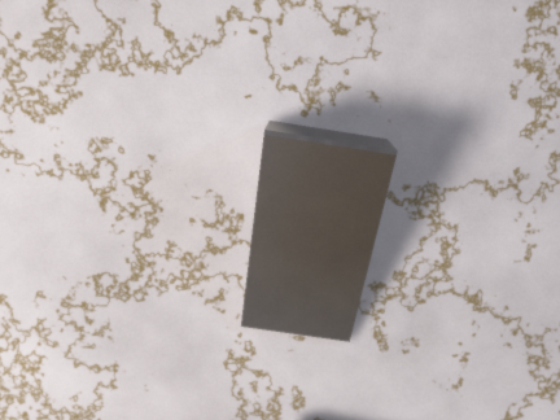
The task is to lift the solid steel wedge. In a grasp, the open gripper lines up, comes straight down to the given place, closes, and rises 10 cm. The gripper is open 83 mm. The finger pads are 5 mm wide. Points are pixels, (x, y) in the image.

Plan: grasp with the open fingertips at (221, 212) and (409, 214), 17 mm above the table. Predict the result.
It's held firmly, and lifts cleanly.
